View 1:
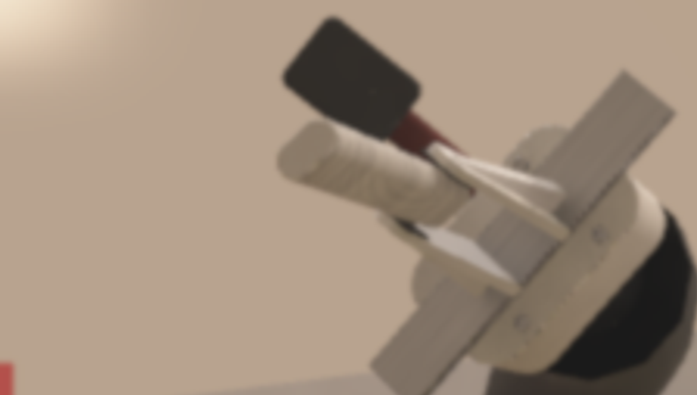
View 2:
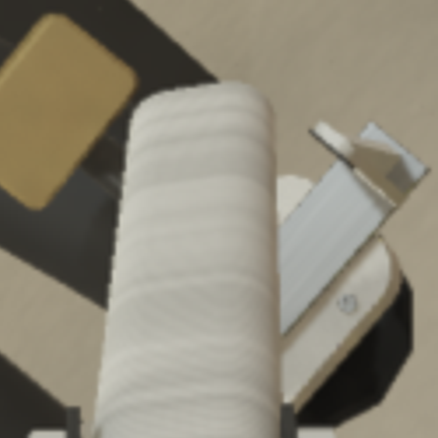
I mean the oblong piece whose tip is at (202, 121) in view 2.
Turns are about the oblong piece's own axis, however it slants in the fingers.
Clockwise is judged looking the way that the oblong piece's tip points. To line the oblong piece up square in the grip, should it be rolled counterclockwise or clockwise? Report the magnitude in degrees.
11° clockwise
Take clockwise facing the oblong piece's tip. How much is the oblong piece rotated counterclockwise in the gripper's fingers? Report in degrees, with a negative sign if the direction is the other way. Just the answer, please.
-11
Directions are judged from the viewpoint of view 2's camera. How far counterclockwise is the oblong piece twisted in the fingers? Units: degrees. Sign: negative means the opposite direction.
11
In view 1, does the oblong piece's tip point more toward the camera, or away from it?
Toward
